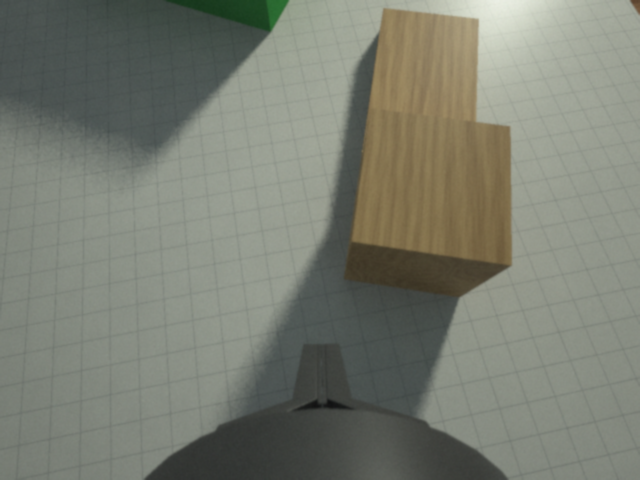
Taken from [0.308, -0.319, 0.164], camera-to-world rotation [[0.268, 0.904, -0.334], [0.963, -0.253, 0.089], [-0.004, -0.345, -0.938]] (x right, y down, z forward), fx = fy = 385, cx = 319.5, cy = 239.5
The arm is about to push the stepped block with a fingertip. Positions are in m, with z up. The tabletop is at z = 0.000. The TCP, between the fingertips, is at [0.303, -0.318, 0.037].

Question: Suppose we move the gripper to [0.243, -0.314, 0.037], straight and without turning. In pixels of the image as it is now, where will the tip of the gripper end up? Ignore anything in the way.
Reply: [286, 196]

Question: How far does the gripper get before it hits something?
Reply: All the way
